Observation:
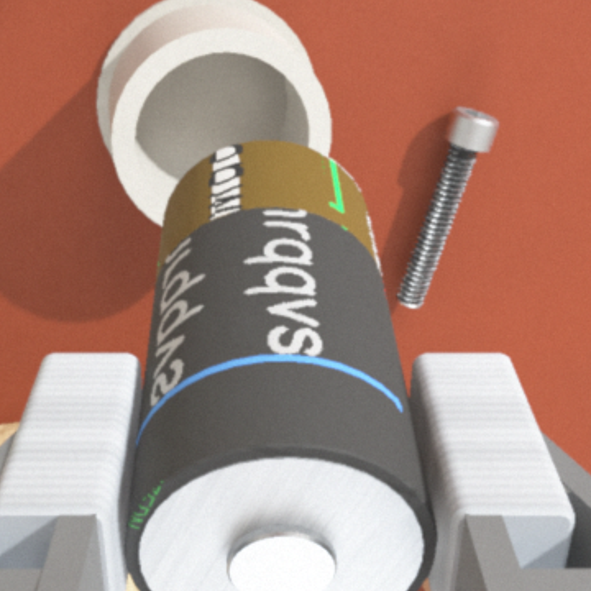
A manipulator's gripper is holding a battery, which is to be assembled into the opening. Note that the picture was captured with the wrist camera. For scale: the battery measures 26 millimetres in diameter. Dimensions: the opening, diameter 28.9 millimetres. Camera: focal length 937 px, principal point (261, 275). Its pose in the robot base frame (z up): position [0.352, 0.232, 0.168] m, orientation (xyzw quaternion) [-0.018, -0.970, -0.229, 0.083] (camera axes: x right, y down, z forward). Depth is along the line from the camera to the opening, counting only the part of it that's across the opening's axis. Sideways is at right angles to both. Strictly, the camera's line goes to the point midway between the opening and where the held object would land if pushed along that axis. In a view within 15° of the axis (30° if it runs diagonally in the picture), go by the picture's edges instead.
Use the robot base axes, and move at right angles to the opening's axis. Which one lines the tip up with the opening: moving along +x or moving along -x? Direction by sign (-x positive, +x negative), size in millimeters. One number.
0.0
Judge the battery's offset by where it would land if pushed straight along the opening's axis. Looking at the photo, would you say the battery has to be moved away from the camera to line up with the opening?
Yes
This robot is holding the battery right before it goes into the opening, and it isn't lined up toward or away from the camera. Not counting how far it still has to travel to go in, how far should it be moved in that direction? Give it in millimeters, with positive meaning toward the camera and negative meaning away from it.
-0.9 mm
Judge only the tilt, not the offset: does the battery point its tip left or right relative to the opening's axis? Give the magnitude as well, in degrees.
11 degrees right
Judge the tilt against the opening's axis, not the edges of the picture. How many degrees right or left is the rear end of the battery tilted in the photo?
11° left.
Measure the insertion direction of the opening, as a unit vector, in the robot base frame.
[0.00, 0.00, -1.00]
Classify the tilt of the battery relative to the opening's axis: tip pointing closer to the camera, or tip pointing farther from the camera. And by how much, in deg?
5 degrees closer
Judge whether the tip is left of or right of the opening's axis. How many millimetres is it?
0.4 mm right
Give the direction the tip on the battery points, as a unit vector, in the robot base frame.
[-0.15, -0.15, -0.98]
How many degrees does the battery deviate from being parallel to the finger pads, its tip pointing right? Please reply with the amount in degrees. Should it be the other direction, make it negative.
-1
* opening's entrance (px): (223, 140)
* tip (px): (265, 231)
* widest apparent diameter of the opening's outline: 176 px
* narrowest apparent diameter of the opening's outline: 167 px
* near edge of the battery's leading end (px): (226, 145)
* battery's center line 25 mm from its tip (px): (272, 360)
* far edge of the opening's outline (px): (255, 213)
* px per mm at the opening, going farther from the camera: 5.8
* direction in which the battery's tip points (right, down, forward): [-0.02, -0.58, 0.81]
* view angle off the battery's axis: 33 degrees
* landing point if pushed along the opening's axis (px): (223, 134)
